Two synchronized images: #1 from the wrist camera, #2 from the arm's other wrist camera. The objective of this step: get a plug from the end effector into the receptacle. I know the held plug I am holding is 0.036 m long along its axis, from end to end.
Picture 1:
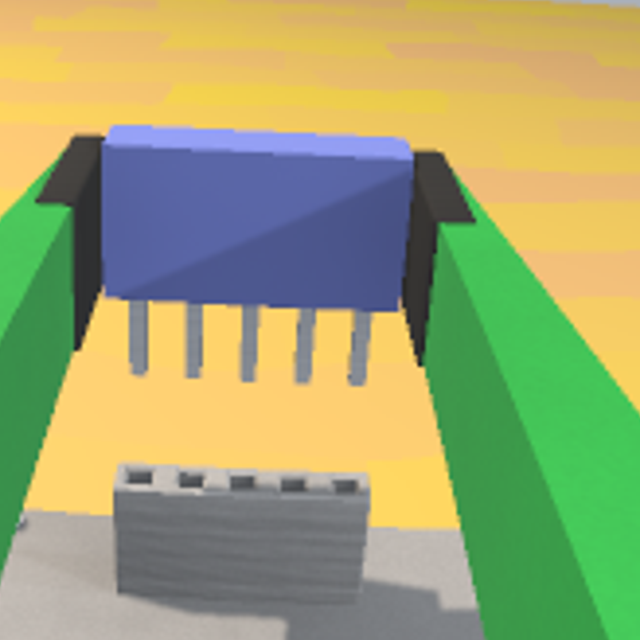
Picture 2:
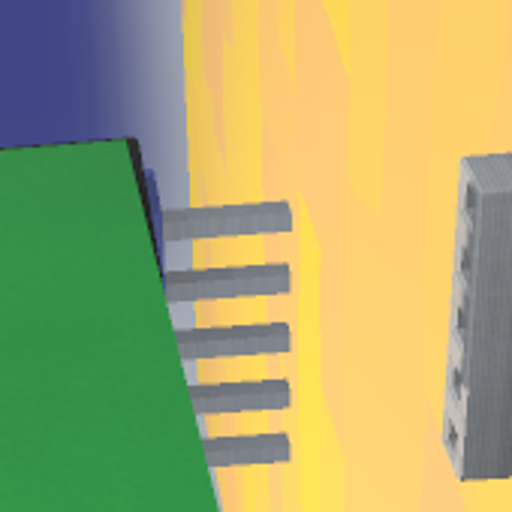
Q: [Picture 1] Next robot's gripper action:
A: It's lined up and straight, so push it straight in.
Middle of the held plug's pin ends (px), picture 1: [247, 377]
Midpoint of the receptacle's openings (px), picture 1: [242, 480]
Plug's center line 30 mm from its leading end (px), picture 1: [256, 185]
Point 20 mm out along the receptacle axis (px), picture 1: [247, 369]
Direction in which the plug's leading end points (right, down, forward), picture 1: [-0.05, 0.95, 0.30]
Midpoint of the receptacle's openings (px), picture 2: [458, 325]
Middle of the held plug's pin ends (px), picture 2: [289, 336]
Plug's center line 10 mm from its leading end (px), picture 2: [199, 343]
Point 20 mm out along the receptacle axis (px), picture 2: [276, 339]
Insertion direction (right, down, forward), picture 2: [0.99, -0.08, -0.06]
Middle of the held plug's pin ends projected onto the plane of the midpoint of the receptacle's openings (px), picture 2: [457, 324]
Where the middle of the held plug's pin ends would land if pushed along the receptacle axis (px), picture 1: [243, 480]

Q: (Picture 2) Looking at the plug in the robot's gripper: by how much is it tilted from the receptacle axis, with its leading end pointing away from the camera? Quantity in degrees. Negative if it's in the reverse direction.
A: 0
